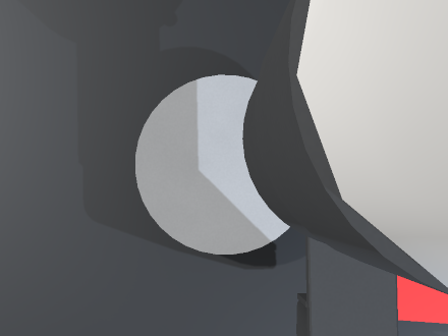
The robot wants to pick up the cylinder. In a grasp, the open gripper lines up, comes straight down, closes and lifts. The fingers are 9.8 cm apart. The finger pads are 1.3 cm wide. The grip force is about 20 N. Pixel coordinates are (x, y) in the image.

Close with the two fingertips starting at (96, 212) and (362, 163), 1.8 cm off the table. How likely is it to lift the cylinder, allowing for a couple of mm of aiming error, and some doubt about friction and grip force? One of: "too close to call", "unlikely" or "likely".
too close to call
